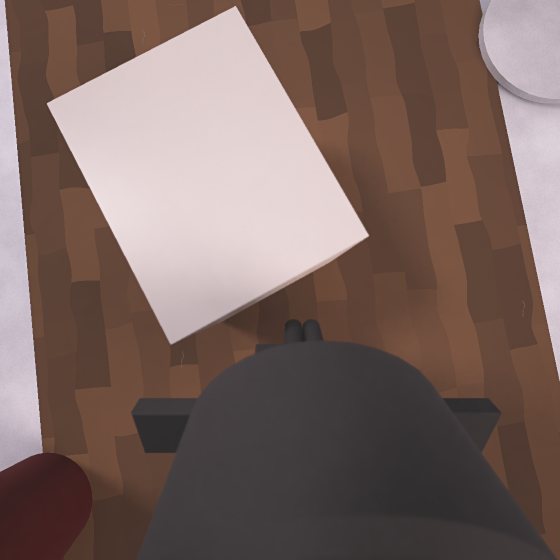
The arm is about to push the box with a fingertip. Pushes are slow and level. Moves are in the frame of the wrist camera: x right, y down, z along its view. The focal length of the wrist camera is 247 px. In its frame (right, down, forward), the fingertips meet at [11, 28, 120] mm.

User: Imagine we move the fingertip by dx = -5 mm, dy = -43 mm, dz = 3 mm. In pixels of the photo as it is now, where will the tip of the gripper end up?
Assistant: [292, 249]

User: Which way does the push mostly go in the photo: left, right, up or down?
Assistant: up

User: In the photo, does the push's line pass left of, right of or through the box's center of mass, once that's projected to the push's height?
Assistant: Right of it

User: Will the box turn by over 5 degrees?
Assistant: Yes.
